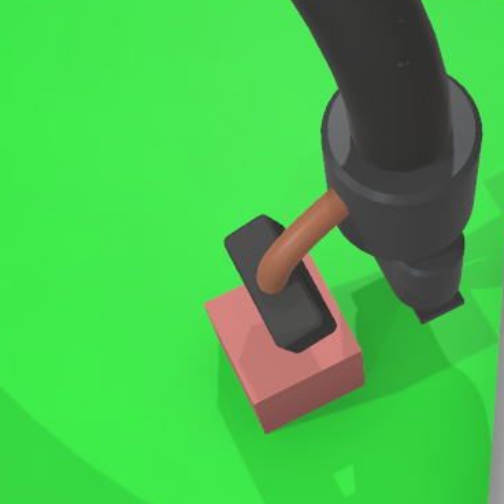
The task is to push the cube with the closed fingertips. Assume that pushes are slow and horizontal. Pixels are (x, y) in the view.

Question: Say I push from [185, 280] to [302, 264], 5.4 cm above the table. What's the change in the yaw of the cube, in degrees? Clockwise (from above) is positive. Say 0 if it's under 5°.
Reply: 12
